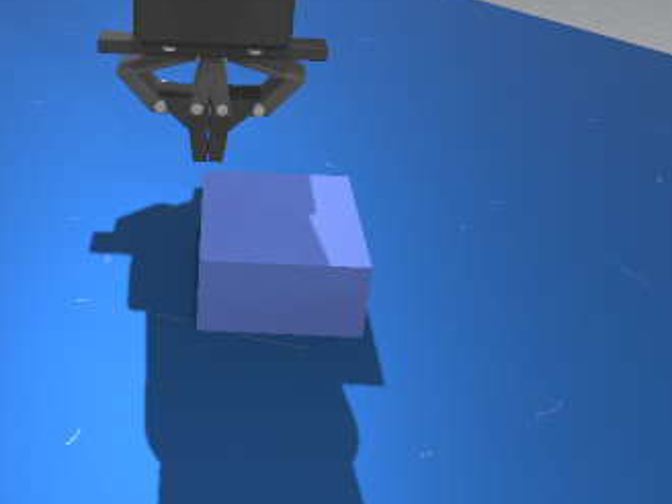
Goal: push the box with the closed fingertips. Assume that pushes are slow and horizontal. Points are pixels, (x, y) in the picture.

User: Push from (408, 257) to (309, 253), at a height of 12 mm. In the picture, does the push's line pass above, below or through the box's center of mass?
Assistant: Through it

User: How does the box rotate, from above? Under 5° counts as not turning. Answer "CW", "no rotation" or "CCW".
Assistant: no rotation
